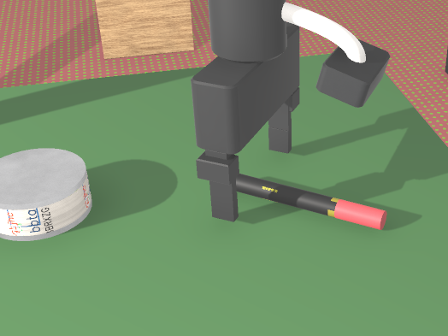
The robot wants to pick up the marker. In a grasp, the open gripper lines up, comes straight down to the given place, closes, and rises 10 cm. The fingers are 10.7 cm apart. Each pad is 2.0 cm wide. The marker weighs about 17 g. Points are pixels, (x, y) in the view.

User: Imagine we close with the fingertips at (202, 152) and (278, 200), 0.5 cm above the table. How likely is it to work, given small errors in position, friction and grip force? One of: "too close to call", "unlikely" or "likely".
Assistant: unlikely
